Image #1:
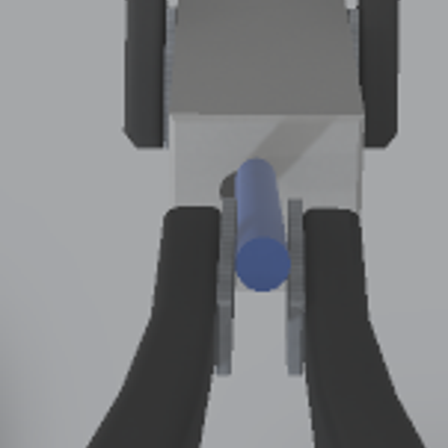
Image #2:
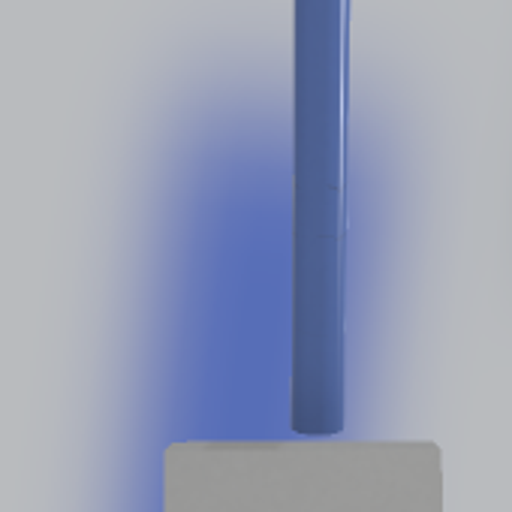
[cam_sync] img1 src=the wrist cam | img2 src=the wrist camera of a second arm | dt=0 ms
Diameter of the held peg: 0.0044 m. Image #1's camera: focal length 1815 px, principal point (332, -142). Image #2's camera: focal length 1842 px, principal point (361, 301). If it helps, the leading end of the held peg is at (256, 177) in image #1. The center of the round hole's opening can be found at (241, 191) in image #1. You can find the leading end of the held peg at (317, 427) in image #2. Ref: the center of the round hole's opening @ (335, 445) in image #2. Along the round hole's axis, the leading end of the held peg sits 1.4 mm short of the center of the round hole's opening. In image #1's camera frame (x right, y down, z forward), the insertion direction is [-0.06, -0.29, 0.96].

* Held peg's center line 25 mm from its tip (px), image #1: (258, 208)
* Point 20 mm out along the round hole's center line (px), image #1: (243, 281)
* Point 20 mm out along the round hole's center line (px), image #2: (334, 210)
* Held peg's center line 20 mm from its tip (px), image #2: (320, 189)
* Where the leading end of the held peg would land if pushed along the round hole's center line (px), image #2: (317, 444)
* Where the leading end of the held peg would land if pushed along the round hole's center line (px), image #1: (255, 172)
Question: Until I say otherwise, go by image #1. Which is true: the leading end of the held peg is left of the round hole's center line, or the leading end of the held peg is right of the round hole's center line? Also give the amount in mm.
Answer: 1.6 mm right
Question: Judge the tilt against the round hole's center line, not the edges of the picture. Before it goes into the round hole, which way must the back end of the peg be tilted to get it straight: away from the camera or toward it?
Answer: The back end must be tilted 20° away from the camera.
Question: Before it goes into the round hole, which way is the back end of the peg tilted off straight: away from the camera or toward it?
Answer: The back end is tilted 20° toward the camera.
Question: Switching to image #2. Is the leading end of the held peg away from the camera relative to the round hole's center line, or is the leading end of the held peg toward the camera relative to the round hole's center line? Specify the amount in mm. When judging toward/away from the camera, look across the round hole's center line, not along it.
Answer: 2.4 mm toward
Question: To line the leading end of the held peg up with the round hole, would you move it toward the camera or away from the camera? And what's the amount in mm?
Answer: 2.4 mm away
